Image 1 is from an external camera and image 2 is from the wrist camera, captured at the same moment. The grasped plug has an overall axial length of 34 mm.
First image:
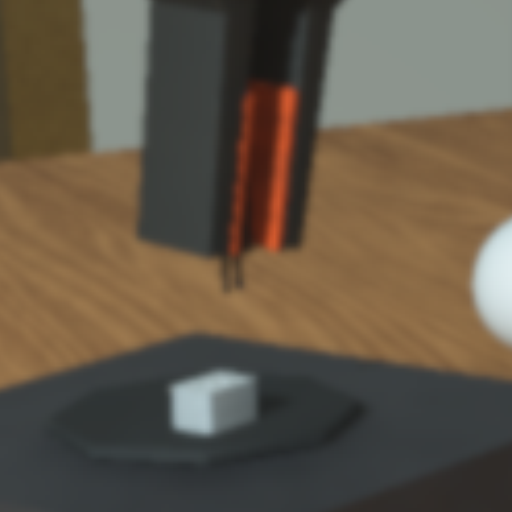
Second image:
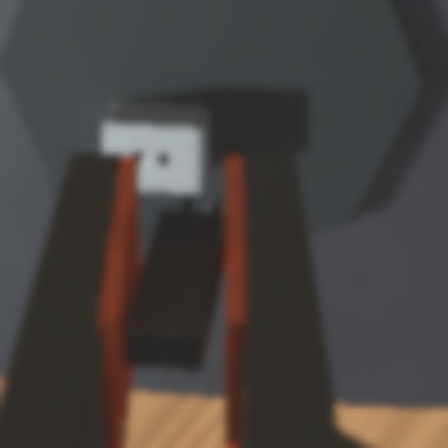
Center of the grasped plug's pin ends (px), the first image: [233, 290]
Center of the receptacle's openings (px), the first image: [213, 382]
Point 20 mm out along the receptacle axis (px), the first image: [207, 275]
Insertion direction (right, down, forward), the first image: [0.07, 0.95, 0.32]
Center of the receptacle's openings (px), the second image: [151, 158]
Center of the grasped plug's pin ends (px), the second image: [201, 202]
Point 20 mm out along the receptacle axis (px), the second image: [124, 231]
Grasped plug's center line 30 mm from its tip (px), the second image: [167, 330]
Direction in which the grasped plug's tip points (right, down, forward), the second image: [0.12, -0.24, 0.96]
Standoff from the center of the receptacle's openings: 15.3 mm
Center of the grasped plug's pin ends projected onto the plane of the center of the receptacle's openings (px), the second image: [216, 147]
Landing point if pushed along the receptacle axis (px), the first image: [237, 371]
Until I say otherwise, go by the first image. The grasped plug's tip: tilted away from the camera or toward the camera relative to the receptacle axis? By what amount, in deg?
Toward, 2.1°
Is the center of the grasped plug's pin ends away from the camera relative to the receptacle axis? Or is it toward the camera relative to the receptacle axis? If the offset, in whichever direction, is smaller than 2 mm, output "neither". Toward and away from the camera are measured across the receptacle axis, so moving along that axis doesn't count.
Away
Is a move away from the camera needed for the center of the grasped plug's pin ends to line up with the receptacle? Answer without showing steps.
No
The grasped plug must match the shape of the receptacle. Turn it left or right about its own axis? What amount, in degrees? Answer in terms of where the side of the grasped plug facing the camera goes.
Unclear from this view: somewhere between 4.0° left and 28.0° right. I'd look again from closer, or from another side.
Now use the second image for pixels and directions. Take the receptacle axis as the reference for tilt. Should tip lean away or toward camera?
toward
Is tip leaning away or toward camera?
away
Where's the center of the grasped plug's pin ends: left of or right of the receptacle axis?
Right
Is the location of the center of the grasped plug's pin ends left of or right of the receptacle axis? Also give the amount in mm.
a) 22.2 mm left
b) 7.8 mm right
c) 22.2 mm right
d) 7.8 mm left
b
